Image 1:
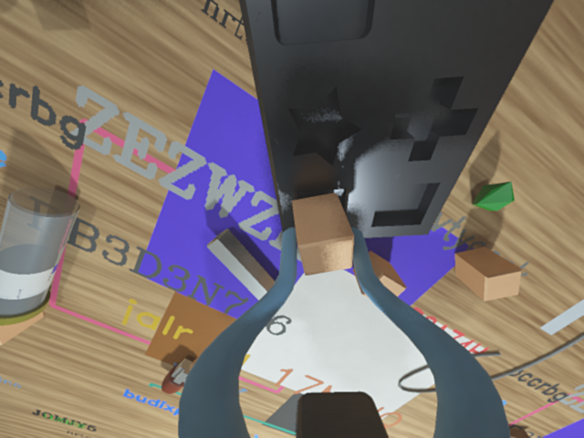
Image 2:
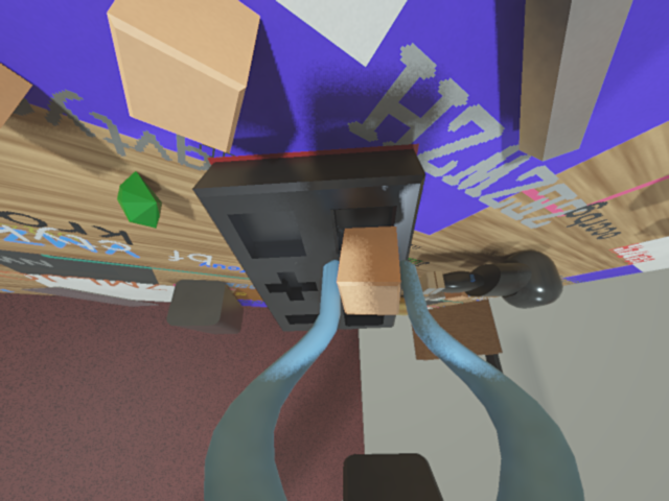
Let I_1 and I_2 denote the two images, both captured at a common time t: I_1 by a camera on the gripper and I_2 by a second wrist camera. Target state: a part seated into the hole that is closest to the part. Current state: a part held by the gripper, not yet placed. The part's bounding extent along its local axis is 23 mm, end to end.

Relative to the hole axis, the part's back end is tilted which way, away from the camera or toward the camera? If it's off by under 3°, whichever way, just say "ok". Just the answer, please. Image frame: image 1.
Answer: ok
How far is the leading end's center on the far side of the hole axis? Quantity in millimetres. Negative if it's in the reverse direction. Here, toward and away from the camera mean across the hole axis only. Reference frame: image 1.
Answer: -3
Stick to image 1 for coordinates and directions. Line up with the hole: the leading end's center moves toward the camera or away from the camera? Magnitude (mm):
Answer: 3 mm away
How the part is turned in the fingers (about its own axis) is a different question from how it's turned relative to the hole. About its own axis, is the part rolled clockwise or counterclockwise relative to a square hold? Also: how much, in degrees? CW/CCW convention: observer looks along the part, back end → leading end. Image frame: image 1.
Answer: 8° counterclockwise
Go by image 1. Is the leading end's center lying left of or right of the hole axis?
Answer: left
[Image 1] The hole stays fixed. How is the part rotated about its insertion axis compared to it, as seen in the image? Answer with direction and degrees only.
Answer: counterclockwise 4 degrees
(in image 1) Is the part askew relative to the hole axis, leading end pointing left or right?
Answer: left
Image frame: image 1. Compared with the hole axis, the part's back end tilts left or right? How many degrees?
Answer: 6° right
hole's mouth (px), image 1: [321, 211]
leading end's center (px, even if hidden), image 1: [315, 212]
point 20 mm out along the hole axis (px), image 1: [326, 248]
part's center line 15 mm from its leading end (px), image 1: [322, 240]
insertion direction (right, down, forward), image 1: [0.00, -0.68, 0.73]
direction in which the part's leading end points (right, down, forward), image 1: [-0.11, -0.68, 0.72]
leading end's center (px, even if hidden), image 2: [371, 244]
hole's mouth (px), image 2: [363, 232]
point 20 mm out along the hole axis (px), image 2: [367, 278]
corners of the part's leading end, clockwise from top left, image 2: [347, 228], [393, 226], [393, 258], [353, 258]
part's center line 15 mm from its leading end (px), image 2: [370, 278]
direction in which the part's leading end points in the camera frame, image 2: [0.10, -0.73, 0.67]
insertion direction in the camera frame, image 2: [-0.01, -0.74, 0.67]
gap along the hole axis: 3 mm
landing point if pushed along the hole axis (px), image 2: [370, 237]
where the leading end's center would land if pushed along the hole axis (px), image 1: [315, 206]
